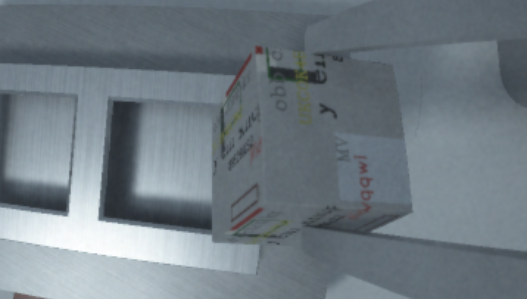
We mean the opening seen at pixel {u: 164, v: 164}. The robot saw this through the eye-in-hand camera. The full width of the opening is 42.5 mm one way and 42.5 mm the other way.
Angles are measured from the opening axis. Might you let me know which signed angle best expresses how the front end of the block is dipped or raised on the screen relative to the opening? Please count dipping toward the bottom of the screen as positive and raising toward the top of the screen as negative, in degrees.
+21°

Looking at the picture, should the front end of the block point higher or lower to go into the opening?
higher

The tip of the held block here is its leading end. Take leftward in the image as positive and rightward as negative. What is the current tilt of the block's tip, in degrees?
20°

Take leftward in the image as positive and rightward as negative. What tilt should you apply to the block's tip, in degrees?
-20°

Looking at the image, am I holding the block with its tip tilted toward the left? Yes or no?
Yes

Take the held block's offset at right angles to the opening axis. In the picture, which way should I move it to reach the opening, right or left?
left

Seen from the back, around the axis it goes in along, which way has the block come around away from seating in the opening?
Counterclockwise

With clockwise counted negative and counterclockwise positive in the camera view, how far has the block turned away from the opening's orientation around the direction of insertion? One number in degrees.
+4°

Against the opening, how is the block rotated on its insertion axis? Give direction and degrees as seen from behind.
Anticlockwise 4°

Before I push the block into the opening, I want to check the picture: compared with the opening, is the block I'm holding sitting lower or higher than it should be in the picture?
lower

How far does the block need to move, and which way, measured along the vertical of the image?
4 mm toward the top
